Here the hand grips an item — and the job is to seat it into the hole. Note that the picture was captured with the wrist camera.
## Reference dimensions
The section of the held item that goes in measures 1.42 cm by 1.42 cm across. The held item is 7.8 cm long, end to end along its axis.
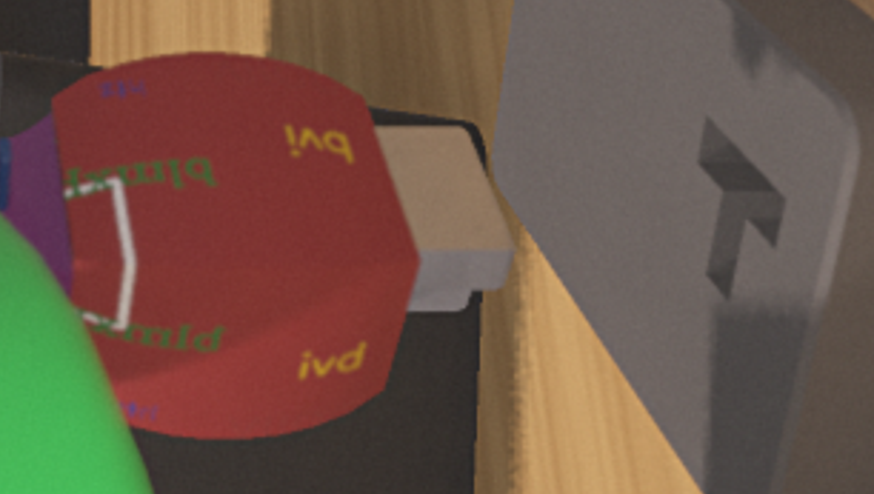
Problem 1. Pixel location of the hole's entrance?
x=730, y=222
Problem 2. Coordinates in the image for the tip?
x=474, y=240
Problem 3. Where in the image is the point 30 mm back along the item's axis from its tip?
x=140, y=240
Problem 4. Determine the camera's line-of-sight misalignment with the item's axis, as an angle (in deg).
70°
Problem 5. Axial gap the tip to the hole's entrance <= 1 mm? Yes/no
No
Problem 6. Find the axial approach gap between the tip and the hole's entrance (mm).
25.7 mm
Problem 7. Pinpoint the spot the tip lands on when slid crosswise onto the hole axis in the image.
x=453, y=222
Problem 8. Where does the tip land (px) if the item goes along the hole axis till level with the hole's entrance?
x=761, y=240
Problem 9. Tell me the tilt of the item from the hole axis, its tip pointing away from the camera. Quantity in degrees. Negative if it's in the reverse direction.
0
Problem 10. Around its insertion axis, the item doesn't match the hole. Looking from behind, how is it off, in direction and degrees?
Clockwise by 15°
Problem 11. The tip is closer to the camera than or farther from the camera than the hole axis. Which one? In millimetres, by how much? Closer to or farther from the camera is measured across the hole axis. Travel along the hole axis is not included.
Closer, 5.0 mm
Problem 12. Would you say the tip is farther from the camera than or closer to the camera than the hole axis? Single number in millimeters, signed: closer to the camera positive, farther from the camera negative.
5.0
